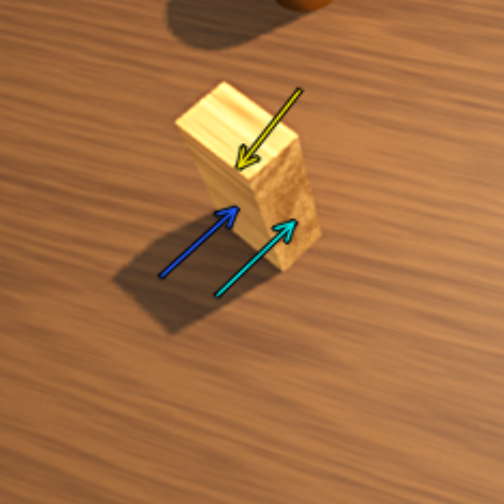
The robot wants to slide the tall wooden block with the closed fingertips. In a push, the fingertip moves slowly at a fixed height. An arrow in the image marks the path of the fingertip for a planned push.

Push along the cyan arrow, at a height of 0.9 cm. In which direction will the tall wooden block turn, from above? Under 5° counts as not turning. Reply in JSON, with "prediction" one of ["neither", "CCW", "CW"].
{"prediction": "CCW"}
